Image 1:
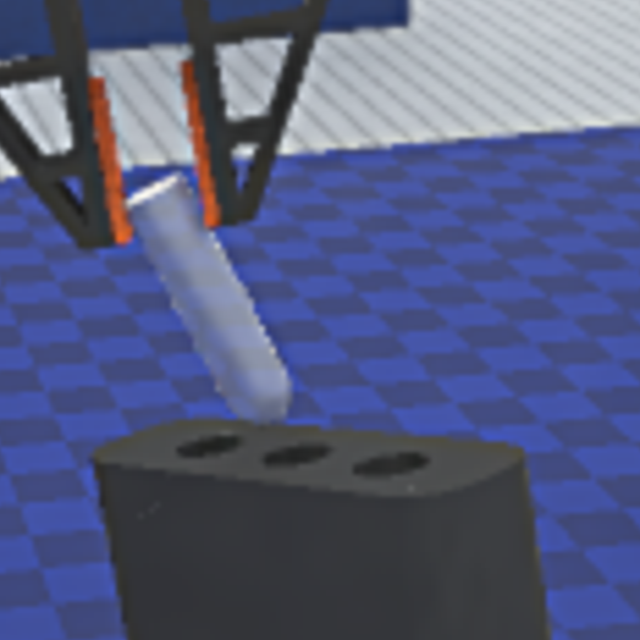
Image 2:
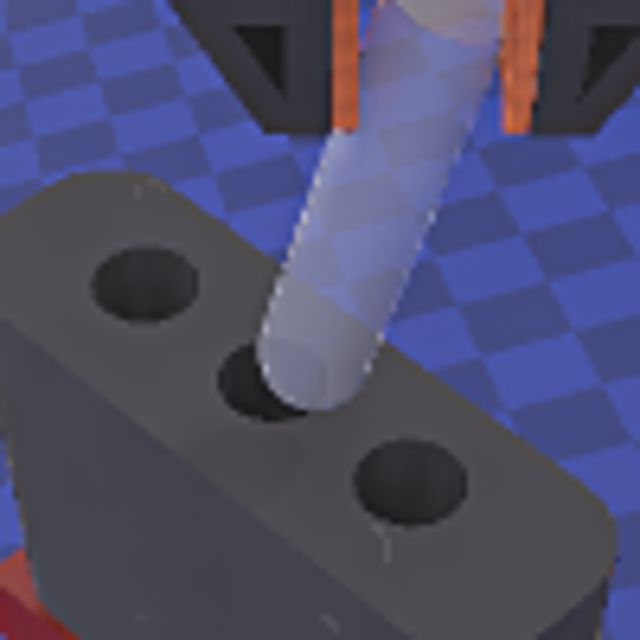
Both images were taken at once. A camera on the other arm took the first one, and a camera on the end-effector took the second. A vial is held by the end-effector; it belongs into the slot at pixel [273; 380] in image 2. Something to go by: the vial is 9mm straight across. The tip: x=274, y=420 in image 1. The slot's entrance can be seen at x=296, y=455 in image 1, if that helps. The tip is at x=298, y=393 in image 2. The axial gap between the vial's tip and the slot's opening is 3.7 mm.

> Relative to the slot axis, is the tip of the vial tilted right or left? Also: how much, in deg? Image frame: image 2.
Left, 18°

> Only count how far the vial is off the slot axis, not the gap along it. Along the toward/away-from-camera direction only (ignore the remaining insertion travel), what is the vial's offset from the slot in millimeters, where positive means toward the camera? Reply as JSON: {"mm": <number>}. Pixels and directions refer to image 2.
{"mm": 5.4}
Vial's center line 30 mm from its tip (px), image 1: x=168, y=223
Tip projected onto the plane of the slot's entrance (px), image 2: x=299, y=426
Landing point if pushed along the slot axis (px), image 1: x=278, y=447
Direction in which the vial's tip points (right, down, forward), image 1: [0.48, 0.85, 0.19]
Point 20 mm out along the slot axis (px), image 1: x=271, y=306

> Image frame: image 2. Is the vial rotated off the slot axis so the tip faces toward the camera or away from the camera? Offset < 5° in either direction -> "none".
none
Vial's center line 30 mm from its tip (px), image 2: x=425, y=64

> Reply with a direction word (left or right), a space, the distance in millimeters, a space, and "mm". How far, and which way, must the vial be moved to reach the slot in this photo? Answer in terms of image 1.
right 2.1 mm

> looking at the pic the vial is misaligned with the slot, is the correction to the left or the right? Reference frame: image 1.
to the right
